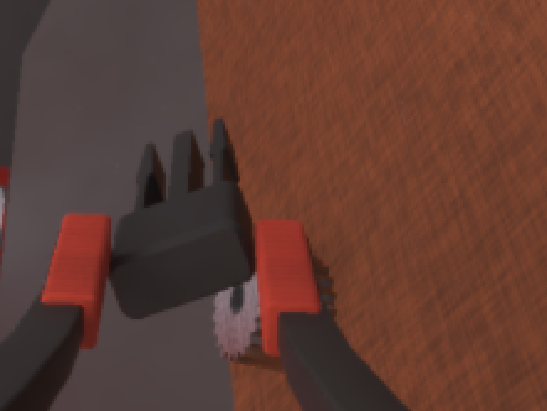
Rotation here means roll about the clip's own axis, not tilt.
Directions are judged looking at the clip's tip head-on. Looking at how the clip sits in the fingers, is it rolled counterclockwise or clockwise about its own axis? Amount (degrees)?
Clockwise, 22 deg
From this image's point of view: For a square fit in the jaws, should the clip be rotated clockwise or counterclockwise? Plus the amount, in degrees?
Clockwise, 22 deg
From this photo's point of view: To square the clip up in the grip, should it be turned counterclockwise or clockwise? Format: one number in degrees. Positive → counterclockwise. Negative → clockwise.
-22
